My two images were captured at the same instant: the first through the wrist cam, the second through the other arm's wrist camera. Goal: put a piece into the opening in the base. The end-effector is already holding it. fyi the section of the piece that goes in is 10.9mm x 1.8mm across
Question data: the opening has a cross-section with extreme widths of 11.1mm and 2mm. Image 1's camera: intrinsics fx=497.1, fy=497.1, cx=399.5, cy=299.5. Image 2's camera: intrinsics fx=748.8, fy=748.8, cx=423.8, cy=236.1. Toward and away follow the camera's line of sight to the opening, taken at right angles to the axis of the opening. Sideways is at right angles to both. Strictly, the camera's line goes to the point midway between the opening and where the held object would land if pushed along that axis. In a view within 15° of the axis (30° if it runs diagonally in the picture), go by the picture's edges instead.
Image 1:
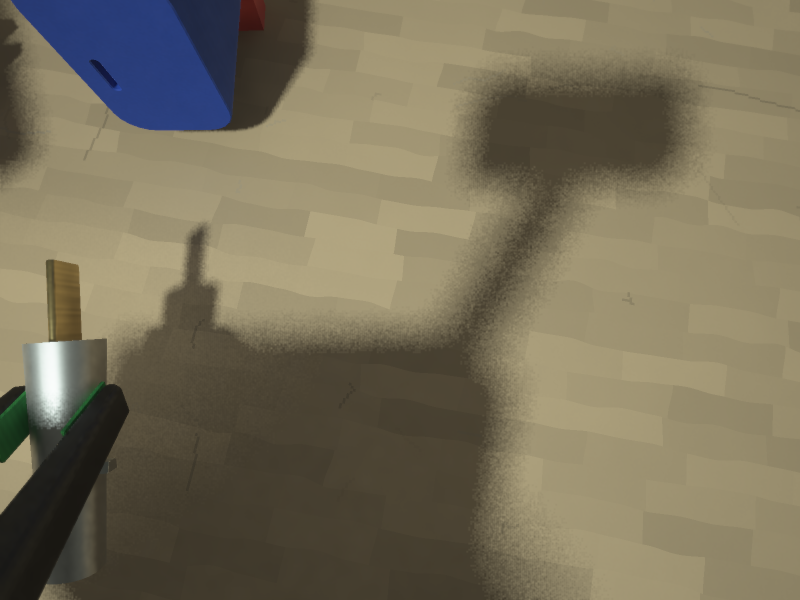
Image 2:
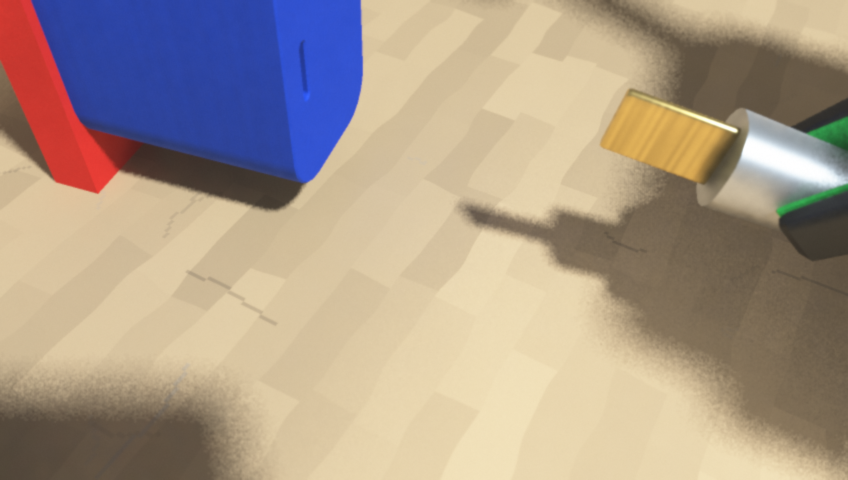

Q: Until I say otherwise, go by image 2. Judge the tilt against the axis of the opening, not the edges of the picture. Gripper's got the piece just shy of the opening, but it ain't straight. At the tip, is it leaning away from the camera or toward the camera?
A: Toward
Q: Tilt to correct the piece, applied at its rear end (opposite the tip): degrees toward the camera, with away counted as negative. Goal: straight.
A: 9°
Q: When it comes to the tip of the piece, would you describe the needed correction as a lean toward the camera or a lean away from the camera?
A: Away
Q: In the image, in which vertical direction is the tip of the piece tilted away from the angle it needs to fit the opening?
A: Up
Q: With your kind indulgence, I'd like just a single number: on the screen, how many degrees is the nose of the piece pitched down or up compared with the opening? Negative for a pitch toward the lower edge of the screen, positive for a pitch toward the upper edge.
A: +7°
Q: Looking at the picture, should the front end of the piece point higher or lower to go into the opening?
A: lower
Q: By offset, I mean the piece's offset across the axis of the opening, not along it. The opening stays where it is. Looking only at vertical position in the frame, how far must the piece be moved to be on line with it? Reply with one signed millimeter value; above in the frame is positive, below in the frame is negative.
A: -3 mm
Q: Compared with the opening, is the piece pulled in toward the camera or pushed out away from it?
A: Pulled in
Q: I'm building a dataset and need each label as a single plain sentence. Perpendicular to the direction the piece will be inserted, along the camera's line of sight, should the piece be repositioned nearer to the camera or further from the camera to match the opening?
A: It should be repositioned further from the camera.
